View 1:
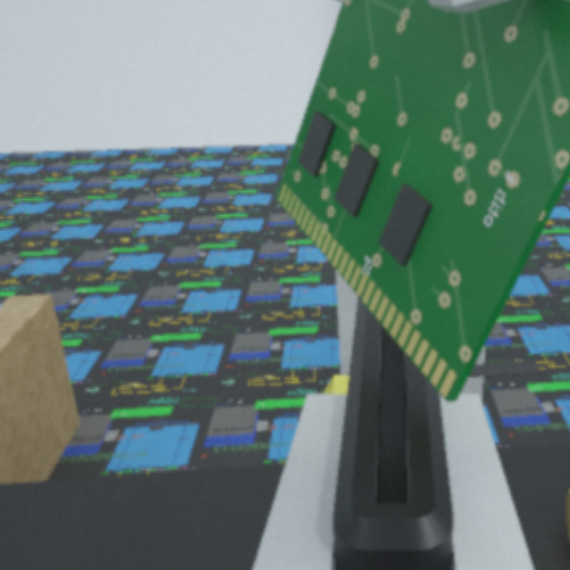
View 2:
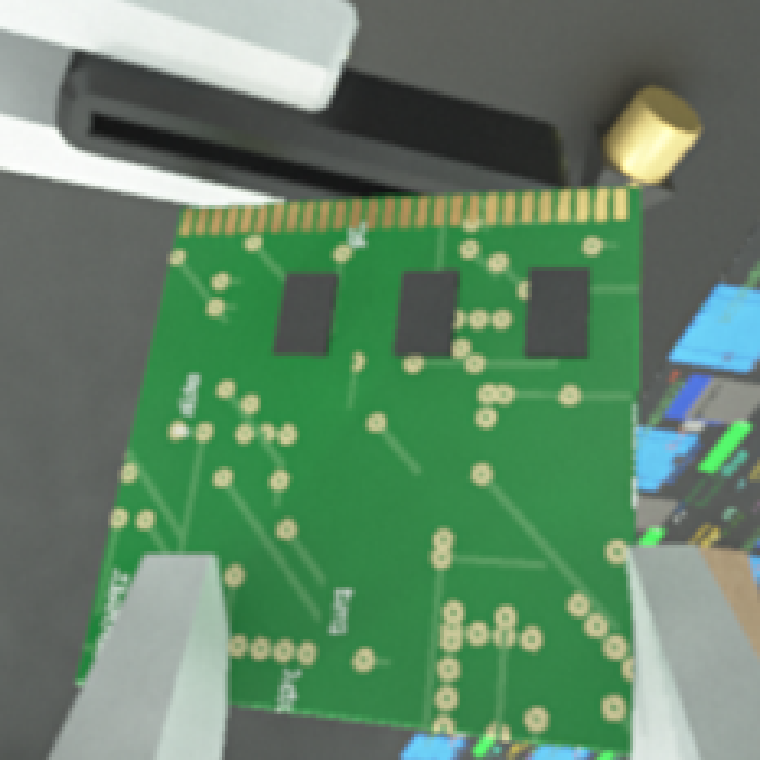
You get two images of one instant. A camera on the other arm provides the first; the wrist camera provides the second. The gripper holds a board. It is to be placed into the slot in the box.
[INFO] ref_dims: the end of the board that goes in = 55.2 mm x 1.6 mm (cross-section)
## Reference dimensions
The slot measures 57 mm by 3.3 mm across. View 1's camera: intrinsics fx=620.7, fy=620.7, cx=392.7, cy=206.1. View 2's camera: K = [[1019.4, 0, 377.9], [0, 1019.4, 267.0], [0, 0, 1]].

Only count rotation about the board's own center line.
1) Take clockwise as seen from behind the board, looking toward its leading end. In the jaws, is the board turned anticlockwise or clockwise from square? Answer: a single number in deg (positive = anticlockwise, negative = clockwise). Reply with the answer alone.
+15
